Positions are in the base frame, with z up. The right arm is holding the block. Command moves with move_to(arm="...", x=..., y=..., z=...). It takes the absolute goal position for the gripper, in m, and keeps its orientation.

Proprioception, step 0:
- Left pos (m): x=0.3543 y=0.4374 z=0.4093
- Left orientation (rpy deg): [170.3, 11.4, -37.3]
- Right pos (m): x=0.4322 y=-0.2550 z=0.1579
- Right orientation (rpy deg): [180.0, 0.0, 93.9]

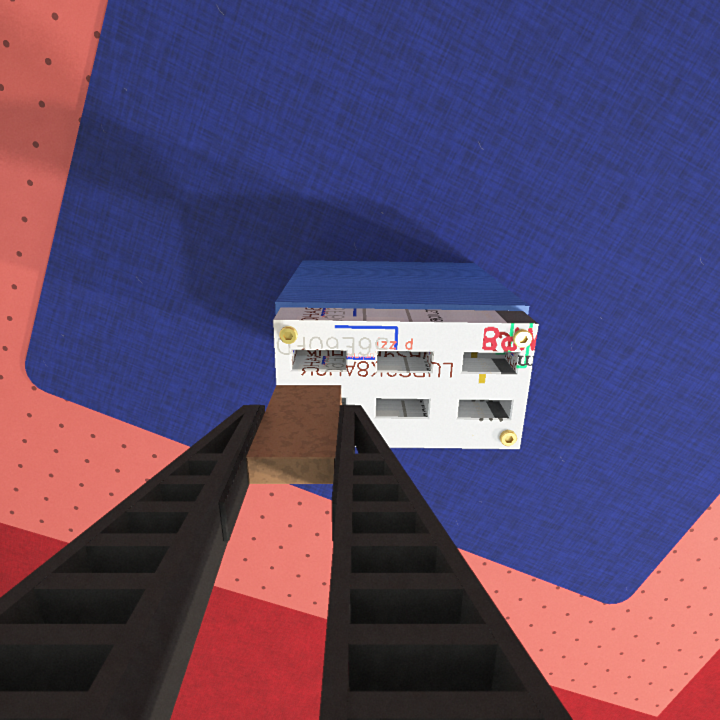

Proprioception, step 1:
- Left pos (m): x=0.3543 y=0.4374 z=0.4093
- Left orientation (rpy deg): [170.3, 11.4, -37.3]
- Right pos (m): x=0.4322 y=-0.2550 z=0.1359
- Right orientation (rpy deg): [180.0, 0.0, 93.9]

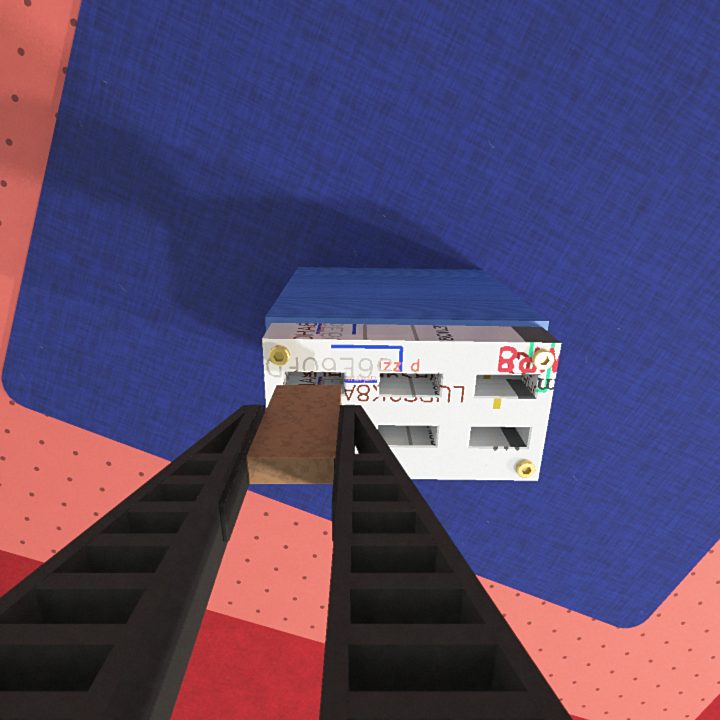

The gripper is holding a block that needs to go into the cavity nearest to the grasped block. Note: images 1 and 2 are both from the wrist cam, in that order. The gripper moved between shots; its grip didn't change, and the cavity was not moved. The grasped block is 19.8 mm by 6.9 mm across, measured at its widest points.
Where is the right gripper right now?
x=0.4322 y=-0.2550 z=0.1359
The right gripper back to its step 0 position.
move_to(arm="right", x=0.4322, y=-0.2550, z=0.1579)
